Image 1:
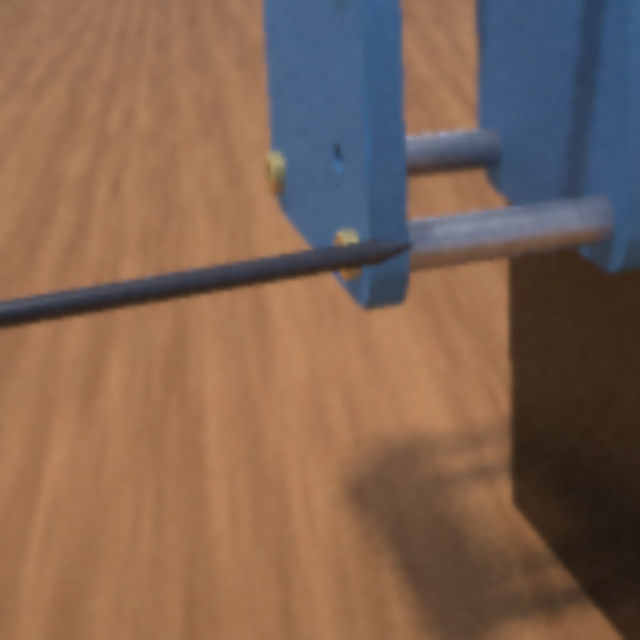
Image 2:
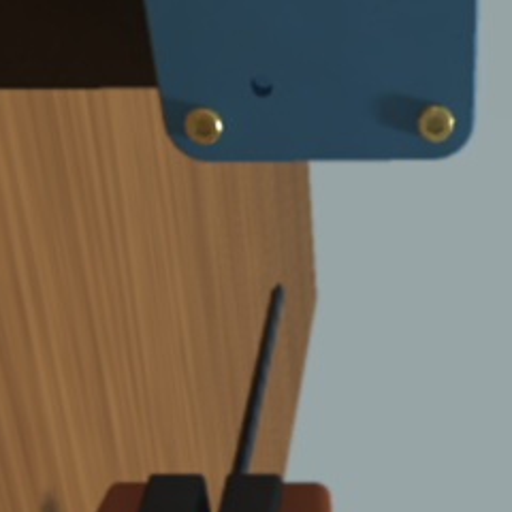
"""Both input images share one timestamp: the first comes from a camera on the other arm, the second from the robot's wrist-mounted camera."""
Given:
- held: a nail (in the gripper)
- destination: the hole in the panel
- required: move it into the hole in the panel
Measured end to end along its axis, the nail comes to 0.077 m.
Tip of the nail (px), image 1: (412, 245)
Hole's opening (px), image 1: (337, 158)
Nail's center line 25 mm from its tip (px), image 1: (88, 300)
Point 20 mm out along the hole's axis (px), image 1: (128, 182)
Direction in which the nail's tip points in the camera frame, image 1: [0.93, -0.13, 0.35]
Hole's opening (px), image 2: (261, 85)
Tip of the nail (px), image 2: (279, 283)
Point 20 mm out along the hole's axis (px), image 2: (246, 144)
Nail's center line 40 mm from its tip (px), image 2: (245, 444)
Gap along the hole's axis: 0.15 cm
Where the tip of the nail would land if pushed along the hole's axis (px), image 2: (280, 278)
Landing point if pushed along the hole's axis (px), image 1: (430, 243)
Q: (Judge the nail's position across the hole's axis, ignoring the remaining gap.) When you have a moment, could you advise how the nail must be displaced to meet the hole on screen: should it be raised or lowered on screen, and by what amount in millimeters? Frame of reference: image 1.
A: Raised, 8.4 mm
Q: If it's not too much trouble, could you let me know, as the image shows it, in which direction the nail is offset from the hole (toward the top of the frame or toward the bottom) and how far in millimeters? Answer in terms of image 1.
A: Toward the bottom of the frame, 8.4 mm
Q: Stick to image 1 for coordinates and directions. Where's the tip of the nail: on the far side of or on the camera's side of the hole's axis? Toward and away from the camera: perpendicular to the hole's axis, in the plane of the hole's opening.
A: Camera's side
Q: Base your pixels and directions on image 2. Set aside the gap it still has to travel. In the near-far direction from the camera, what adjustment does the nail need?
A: Move it nearer the camera.
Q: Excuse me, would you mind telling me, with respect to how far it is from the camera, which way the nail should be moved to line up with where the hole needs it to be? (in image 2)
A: Nearer the camera
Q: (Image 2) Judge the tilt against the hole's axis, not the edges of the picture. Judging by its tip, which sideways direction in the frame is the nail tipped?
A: Right
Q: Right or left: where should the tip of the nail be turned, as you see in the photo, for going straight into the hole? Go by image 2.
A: left
